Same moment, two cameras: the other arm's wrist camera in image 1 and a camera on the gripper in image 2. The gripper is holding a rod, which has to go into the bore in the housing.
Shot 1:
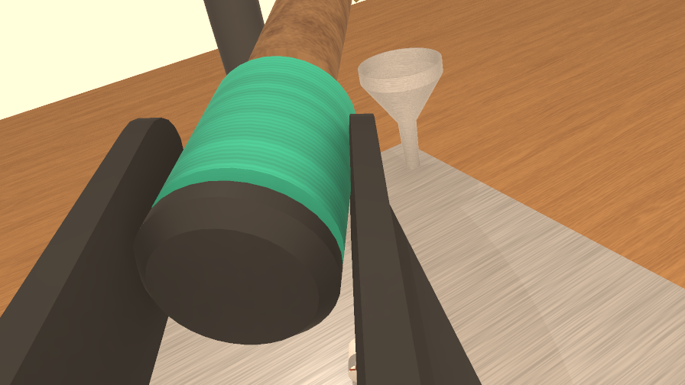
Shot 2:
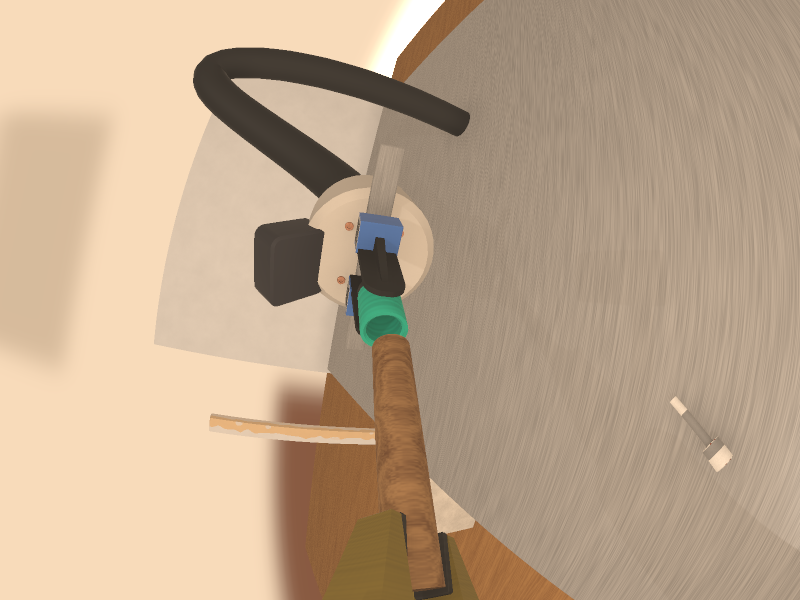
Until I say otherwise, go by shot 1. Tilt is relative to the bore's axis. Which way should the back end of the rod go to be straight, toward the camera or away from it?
Away from the camera, by 3°.

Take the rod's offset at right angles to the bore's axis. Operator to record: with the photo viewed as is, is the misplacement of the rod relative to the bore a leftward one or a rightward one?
Leftward

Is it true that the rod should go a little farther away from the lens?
No

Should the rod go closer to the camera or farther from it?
Closer
